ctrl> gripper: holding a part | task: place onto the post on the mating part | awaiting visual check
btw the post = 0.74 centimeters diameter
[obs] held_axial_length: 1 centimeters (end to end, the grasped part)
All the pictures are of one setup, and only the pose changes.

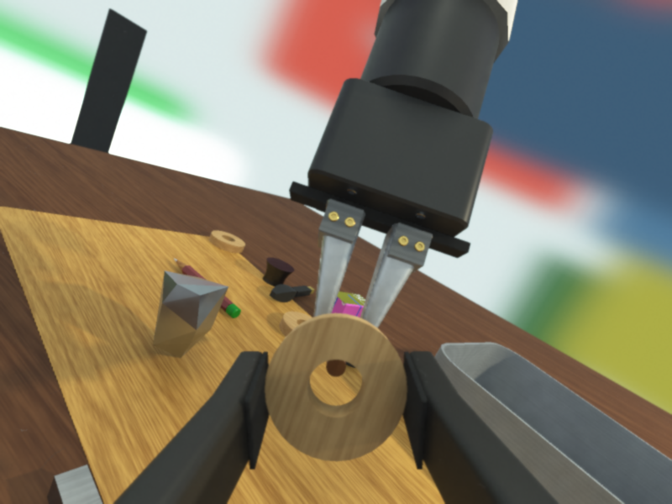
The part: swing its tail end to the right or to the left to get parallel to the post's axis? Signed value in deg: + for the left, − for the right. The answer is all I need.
0

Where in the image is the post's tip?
(336,366)

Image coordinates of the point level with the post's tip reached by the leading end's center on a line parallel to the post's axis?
(335,372)

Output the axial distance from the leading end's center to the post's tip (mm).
7.3 mm

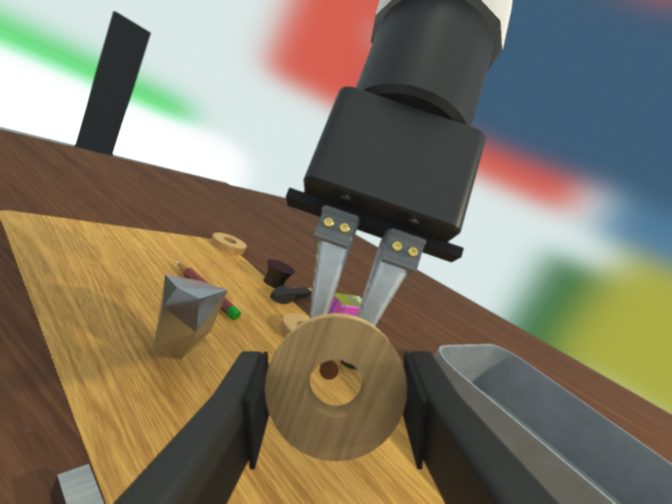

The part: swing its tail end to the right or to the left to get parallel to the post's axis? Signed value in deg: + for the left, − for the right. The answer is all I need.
1

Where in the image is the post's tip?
(328,370)

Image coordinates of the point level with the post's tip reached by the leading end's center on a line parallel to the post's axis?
(336,369)

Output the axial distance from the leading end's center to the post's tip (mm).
11.2 mm

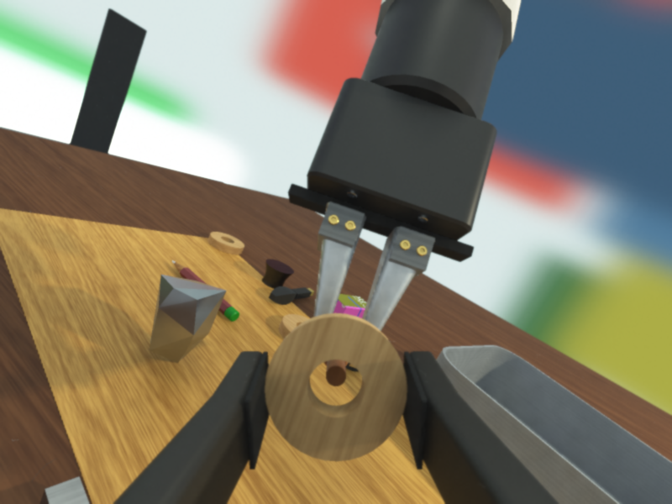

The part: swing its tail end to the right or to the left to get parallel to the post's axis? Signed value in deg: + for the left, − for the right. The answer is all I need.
0

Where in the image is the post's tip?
(336,376)

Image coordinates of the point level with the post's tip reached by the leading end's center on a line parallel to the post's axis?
(336,376)

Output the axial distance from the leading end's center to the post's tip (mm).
3.2 mm

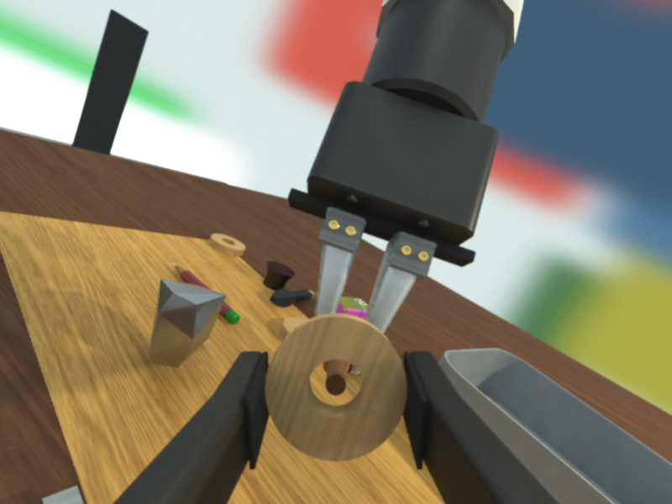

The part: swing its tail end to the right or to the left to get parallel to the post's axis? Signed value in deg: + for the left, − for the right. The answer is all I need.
0

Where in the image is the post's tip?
(335,384)

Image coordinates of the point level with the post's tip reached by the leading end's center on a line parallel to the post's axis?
(336,377)

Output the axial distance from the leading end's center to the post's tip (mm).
1.6 mm

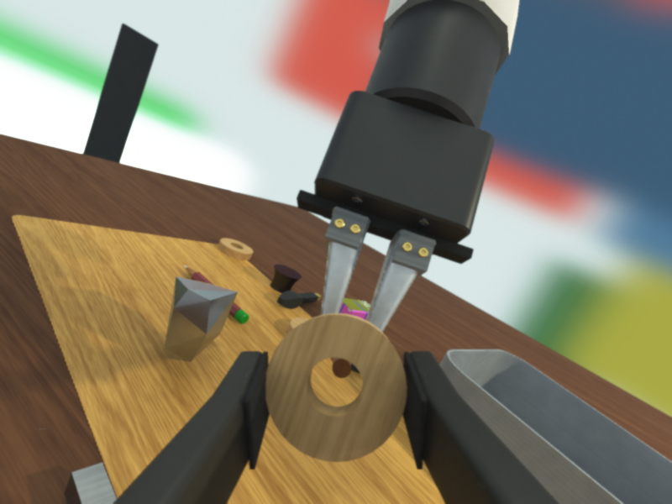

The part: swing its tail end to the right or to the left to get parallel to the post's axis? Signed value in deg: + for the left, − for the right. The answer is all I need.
-2

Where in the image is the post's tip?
(341,368)

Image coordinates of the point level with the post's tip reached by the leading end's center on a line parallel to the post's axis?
(337,370)

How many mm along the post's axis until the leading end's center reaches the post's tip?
Can't tell exactly from nearly end-on: roughly 6 to 21 mm. A look from the side would settle it.

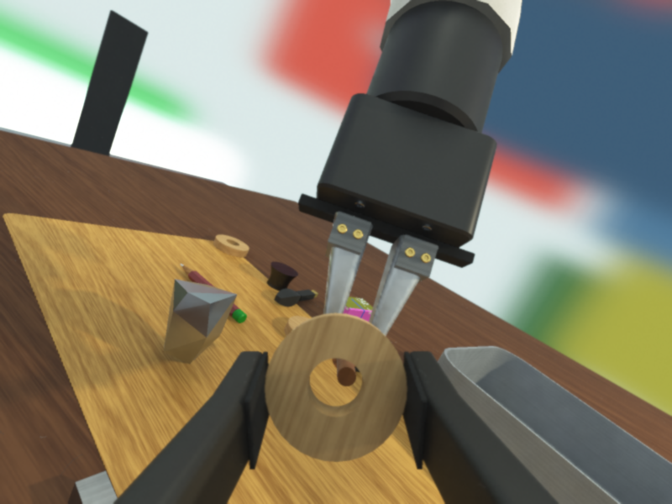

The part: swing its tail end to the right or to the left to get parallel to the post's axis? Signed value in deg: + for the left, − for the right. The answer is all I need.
0

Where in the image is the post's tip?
(346,376)

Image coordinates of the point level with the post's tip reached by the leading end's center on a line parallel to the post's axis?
(335,369)

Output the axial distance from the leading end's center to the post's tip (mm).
12.4 mm

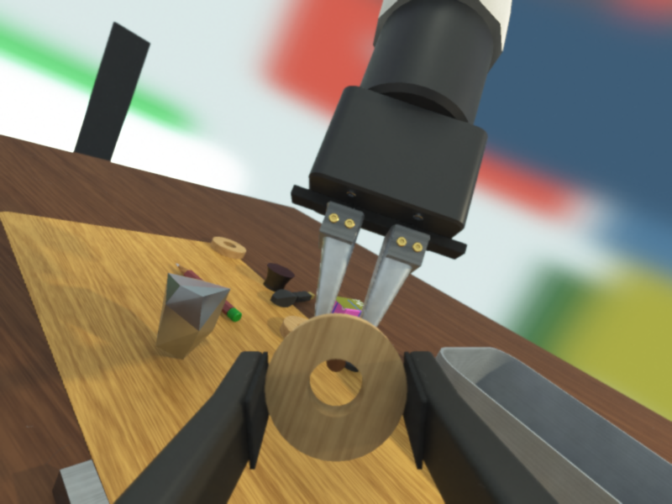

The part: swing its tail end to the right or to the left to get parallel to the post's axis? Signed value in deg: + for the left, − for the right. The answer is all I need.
0

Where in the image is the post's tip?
(336,362)

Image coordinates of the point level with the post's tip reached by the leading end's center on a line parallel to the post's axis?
(336,371)

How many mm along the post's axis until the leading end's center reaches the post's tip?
Can't tell exactly from nearly end-on: roughly 5 to 20 mm. A look from the side would settle it.

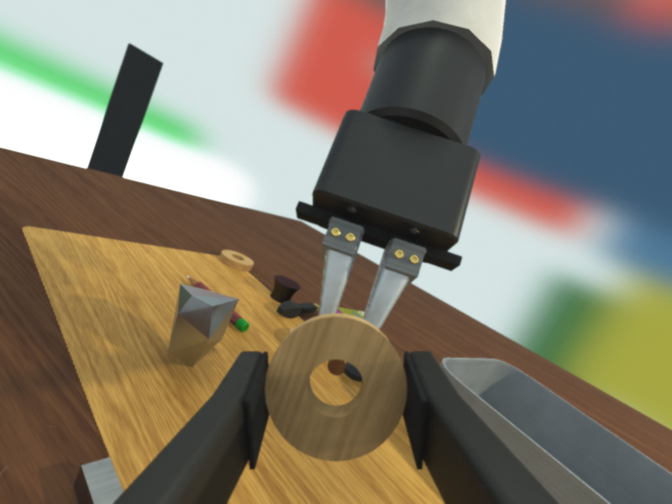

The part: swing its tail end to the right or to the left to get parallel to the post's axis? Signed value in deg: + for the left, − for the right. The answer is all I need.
1

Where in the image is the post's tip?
(336,366)

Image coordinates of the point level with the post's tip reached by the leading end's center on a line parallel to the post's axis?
(337,366)

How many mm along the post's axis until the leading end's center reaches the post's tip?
Can't tell exactly from nearly end-on: roughly 15 to 31 mm. A look from the side would settle it.
